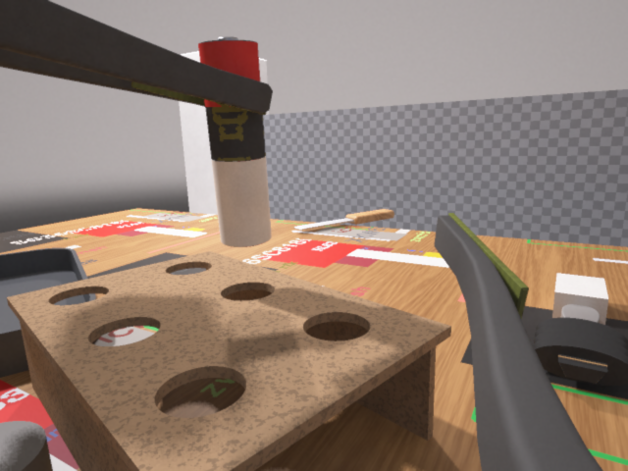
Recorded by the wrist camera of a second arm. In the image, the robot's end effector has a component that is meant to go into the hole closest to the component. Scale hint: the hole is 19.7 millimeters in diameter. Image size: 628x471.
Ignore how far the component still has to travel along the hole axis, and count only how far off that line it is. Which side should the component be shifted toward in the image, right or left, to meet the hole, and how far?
Left, 0.7 mm
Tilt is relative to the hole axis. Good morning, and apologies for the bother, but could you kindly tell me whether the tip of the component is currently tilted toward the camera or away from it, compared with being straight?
Away
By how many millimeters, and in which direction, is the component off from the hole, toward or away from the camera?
2.6 mm away from the camera
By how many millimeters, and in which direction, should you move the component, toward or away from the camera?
2.6 mm toward the camera
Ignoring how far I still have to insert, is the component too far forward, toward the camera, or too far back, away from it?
It's too far back.
